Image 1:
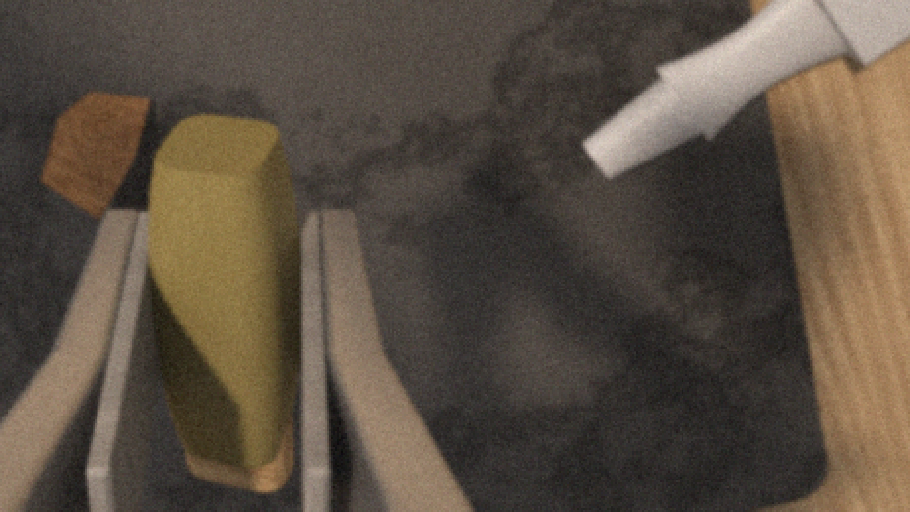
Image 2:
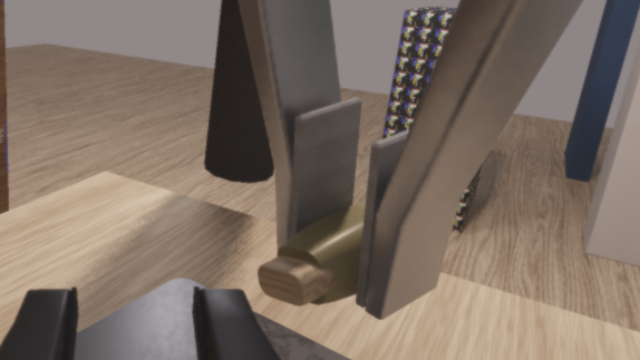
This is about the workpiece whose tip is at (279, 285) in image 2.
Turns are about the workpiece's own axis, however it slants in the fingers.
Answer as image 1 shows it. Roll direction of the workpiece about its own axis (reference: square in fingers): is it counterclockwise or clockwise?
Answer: clockwise
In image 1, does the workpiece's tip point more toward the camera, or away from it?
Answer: away
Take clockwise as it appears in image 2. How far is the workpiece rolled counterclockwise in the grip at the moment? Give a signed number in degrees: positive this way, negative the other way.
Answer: 17
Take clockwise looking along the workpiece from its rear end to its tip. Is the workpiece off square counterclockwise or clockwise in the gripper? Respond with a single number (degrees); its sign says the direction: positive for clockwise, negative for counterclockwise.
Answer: 17
